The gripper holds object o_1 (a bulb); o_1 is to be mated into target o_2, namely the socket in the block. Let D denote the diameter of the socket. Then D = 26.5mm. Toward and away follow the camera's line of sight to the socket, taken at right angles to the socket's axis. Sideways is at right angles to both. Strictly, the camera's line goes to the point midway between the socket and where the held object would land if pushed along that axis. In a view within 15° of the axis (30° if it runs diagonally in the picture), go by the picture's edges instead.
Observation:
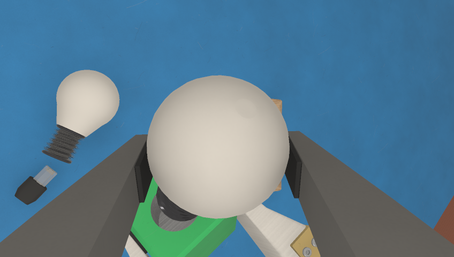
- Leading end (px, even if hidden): (181, 197)
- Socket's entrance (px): (175, 206)
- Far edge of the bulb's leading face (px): (174, 175)
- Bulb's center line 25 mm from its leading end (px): (194, 178)
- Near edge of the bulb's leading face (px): (188, 219)
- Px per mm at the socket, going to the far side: 1.8
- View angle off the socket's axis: 19.1 degrees
